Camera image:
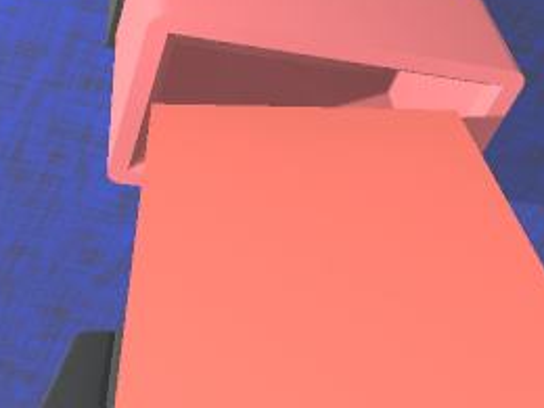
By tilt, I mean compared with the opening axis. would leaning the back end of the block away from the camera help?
yes

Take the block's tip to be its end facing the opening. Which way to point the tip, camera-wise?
Toward the camera.

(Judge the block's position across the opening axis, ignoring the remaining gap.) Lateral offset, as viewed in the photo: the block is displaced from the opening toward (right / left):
Left

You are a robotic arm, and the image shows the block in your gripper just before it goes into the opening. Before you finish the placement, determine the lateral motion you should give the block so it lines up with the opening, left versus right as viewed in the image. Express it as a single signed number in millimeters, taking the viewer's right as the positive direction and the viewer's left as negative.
+3.4 mm

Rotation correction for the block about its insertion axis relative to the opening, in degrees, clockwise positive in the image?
+12
